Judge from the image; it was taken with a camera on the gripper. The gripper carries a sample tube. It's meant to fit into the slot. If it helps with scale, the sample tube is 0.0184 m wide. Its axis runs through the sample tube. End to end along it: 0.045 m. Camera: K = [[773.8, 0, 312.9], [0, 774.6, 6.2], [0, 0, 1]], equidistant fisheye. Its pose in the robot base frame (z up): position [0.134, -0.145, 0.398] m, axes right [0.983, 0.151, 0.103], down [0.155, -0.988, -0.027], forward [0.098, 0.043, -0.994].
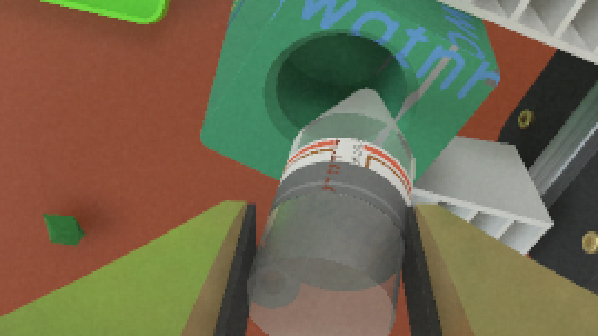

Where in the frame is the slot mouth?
(341, 96)
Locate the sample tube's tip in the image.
(366, 100)
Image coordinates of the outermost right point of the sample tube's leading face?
(380, 100)
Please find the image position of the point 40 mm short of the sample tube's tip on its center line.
(324, 282)
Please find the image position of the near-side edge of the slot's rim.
(338, 39)
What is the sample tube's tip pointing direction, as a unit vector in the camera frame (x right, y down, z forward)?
[0.18, -0.47, 0.87]
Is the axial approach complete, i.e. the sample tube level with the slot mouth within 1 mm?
Yes
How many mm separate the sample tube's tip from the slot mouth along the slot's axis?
0.5 mm
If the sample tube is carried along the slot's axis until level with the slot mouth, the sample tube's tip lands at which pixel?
(366, 98)
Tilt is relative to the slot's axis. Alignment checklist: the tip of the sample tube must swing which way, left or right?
left
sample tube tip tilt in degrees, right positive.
9.1
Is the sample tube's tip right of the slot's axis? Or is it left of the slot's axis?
Right
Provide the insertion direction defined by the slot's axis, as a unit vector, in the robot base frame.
[0.04, 0.50, -0.86]
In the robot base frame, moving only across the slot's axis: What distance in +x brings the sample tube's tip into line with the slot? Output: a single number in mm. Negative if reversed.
-4.2
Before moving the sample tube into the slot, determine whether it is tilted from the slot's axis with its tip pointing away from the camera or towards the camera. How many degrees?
Towards, 0.1°
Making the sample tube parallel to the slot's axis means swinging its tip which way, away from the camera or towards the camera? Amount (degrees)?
Away, 0.1°
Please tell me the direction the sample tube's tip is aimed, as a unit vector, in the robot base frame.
[0.19, 0.53, -0.83]
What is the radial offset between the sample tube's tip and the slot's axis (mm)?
4.2 mm
